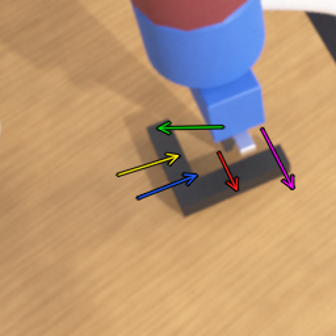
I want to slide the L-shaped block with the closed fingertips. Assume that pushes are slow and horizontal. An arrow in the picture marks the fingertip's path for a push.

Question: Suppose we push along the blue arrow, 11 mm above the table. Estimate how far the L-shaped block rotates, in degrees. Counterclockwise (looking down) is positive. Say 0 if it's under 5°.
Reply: 0
